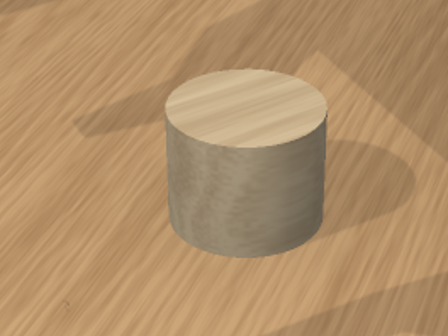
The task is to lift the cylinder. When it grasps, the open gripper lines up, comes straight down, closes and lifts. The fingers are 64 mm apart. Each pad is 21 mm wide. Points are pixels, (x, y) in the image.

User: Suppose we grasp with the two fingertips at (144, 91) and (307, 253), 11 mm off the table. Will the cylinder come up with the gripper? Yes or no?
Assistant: Yes
